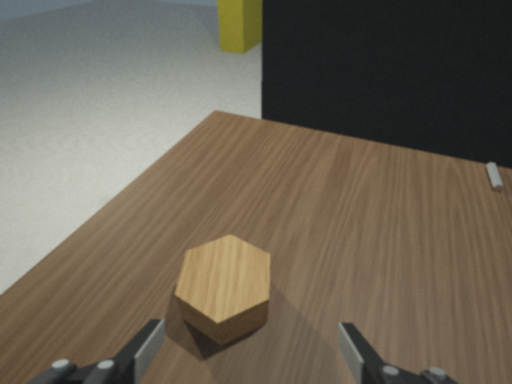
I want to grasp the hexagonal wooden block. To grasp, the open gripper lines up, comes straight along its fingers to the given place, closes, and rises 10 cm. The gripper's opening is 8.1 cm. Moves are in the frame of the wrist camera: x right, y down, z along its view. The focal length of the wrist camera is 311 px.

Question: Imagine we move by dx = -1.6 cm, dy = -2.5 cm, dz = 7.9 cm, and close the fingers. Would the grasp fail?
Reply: Yes.

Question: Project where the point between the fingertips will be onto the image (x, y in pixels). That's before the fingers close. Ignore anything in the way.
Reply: [230, 248]

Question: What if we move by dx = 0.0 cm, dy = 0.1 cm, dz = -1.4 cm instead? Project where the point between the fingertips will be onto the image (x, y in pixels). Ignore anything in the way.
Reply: [250, 349]

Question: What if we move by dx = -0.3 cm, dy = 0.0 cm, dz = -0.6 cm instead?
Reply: [243, 338]

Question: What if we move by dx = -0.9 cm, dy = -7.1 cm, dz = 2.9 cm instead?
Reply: [236, 181]

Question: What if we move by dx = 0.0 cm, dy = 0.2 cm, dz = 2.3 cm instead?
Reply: [252, 316]

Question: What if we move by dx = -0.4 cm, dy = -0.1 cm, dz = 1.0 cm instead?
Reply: [243, 322]

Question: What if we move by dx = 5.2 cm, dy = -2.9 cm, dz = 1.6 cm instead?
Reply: [351, 262]

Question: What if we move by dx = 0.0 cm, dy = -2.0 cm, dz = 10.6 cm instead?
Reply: [253, 247]

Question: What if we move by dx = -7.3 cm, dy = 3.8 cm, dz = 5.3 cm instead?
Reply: [138, 354]
